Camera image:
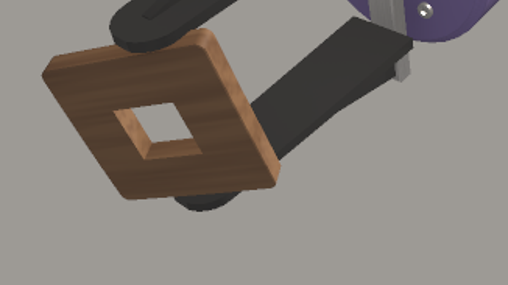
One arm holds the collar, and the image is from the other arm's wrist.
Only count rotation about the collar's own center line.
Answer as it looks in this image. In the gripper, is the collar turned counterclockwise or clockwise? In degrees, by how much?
Counterclockwise, 11°
